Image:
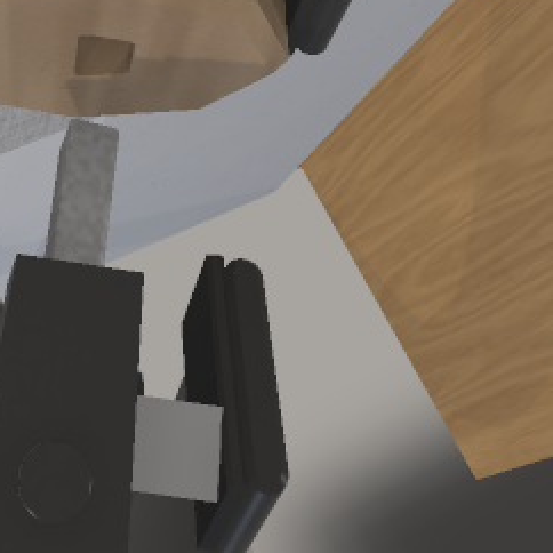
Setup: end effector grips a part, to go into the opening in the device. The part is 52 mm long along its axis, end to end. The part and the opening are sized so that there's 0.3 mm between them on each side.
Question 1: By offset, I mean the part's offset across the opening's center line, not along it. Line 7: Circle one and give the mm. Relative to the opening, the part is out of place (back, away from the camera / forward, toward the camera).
Back, away from the camera, 3.6 mm

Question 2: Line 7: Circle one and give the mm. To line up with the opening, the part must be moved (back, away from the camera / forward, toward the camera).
Forward, toward the camera, 3.6 mm

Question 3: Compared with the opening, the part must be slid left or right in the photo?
Right

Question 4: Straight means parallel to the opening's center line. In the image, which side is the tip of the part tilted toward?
Right

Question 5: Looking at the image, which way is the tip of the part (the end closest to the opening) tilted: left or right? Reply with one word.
right

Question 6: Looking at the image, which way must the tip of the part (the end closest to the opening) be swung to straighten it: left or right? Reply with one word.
left
